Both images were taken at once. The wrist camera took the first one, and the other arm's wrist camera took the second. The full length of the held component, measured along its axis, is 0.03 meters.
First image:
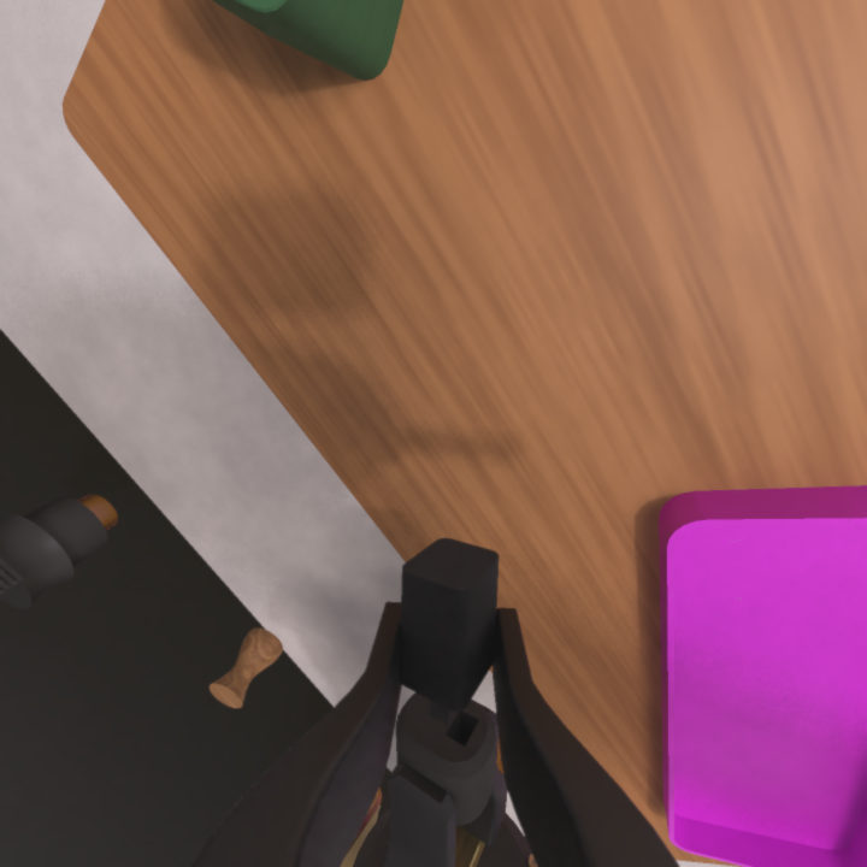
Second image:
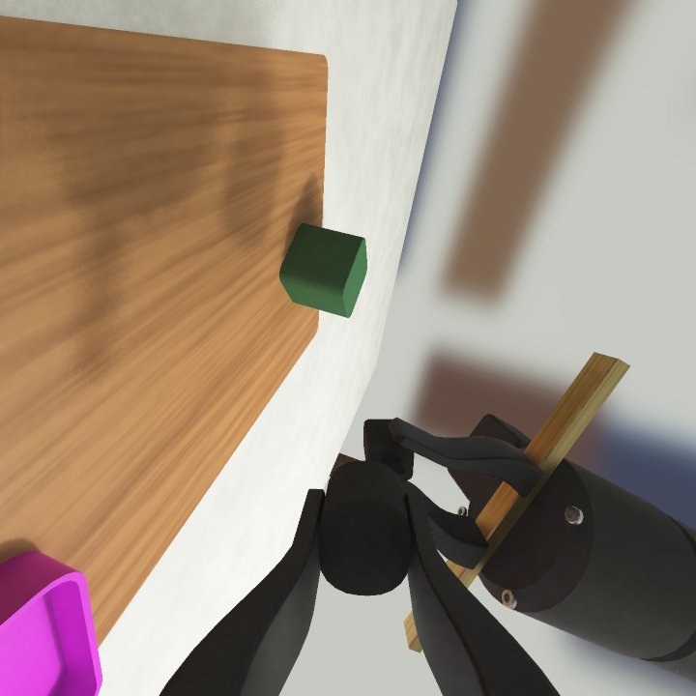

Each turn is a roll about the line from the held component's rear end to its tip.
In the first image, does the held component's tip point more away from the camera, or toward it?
away
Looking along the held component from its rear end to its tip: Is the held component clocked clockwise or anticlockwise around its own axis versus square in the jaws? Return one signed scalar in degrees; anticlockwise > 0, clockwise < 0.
-27.6
